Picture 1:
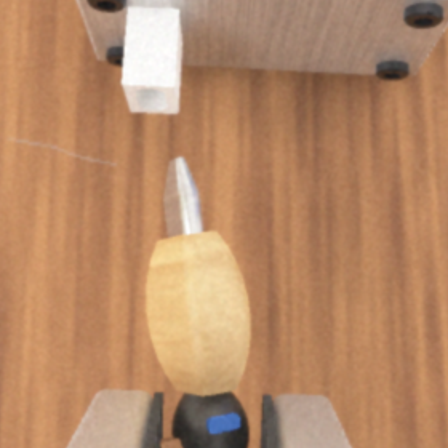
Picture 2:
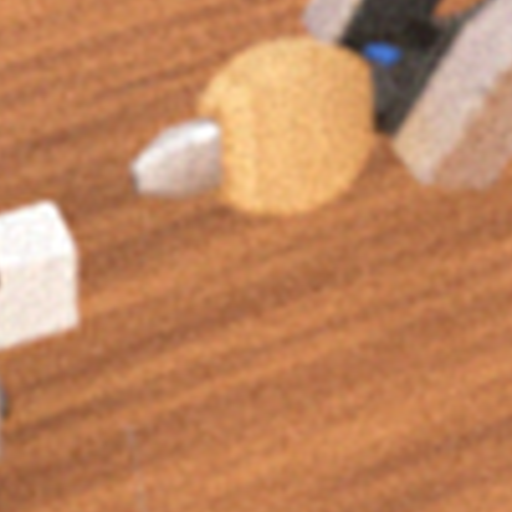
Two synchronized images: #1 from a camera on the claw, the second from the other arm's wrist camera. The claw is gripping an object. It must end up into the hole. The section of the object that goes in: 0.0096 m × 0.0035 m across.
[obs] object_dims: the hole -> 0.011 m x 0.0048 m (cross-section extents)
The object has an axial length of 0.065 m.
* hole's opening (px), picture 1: [151, 99]
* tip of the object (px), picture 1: [176, 159]
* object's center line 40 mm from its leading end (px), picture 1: [209, 420]
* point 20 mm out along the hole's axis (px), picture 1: [143, 219]
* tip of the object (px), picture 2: [134, 178]
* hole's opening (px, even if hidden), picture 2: [63, 264]
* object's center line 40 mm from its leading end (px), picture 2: [385, 94]
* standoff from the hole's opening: 0.0115 m
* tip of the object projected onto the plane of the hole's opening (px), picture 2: [48, 203]
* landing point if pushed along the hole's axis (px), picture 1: [180, 88]
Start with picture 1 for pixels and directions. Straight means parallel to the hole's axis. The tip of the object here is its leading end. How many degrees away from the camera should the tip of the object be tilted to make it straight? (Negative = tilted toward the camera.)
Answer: 6°
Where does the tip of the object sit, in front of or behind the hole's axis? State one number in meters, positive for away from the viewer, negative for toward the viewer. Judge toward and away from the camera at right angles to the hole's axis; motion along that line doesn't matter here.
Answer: -0.0066
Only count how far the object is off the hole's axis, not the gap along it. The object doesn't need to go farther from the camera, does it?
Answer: Yes, it does.
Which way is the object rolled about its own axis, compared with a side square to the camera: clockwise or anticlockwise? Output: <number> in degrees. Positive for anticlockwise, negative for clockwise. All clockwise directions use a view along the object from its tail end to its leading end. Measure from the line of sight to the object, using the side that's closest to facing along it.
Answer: -21
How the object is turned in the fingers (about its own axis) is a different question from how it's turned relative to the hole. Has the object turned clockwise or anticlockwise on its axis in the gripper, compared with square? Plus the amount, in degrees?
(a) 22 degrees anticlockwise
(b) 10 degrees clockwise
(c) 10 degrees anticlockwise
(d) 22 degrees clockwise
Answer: d
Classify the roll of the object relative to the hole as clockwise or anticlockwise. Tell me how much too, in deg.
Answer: clockwise, 22 degrees
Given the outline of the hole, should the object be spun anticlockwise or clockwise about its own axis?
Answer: anticlockwise
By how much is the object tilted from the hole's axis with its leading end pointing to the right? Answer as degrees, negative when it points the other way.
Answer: -11
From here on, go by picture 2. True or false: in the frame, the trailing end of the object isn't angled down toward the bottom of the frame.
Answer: True
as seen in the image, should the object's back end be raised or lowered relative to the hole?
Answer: it should be lowered.
